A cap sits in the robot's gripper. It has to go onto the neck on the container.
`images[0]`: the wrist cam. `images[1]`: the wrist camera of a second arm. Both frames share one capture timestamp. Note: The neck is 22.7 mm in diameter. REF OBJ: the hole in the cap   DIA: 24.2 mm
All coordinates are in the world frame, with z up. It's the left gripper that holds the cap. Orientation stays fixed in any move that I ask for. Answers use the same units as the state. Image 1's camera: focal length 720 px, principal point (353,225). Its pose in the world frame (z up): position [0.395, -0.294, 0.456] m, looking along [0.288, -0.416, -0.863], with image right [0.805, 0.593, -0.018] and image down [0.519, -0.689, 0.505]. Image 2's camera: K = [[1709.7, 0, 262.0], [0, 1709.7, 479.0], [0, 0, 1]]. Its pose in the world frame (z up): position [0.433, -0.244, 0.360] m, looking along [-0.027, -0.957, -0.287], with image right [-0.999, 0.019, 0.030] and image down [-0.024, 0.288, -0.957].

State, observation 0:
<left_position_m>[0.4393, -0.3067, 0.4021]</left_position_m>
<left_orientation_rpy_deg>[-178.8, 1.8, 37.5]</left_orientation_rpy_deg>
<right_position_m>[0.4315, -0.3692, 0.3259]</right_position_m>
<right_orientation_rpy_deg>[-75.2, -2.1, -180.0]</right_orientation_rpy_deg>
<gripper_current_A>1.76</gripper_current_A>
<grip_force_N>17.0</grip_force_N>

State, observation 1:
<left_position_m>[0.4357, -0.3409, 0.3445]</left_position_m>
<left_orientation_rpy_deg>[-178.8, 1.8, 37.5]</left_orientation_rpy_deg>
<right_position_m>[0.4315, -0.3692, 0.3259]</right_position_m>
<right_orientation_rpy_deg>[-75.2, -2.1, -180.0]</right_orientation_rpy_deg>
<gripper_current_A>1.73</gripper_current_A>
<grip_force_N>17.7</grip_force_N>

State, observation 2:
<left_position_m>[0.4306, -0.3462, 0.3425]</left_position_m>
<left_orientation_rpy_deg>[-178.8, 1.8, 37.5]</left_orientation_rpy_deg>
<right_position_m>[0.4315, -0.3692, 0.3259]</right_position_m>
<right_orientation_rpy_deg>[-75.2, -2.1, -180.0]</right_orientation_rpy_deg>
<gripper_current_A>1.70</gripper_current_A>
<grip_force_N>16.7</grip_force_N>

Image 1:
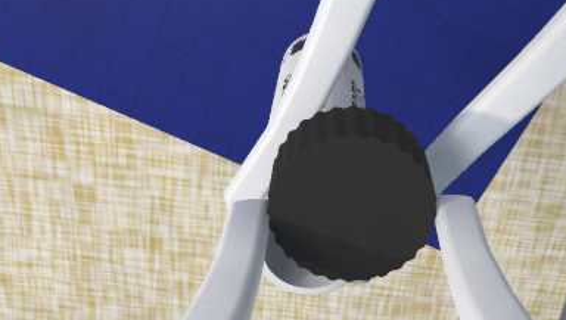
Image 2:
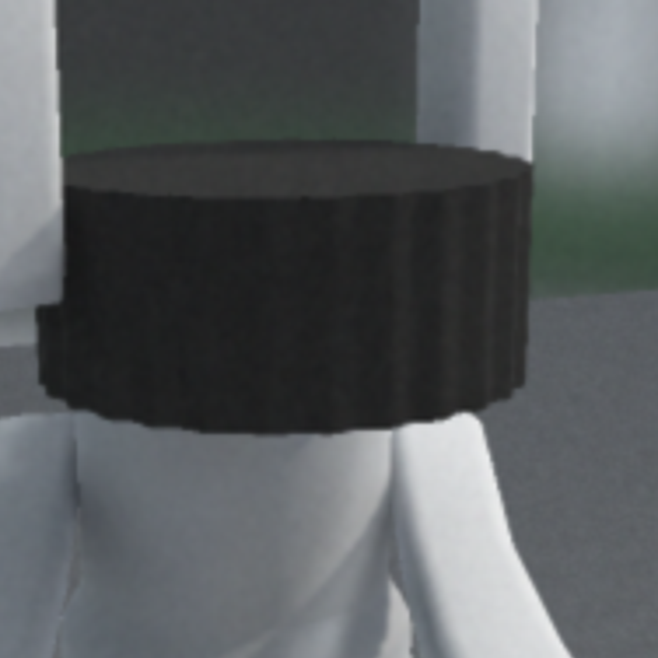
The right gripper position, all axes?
[0.4315, -0.3692, 0.3259]
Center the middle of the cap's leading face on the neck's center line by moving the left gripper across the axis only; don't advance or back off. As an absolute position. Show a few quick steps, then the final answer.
Now at [0.4306, -0.3462, 0.3425]
Move by [0.0030, -0.0182, -0.0001]
x: 0.4306 + 0.0030 = 0.4336
y: -0.3462 - 0.0182 = -0.3644
z: 0.3425 - 0.0001 = 0.3424
Answer: [0.4336, -0.3644, 0.3424]
